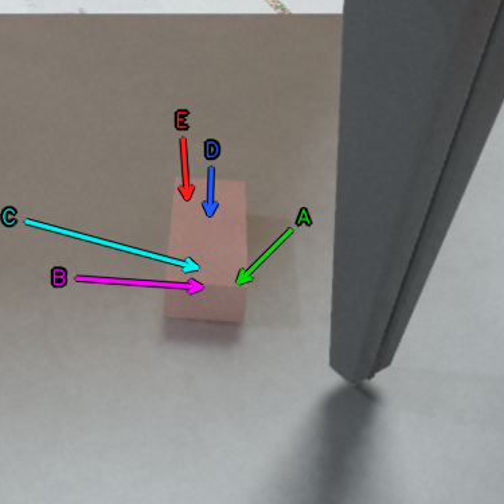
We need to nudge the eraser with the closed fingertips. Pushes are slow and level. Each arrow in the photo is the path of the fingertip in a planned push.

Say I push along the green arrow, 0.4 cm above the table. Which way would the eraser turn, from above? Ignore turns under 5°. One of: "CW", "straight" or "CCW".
CW
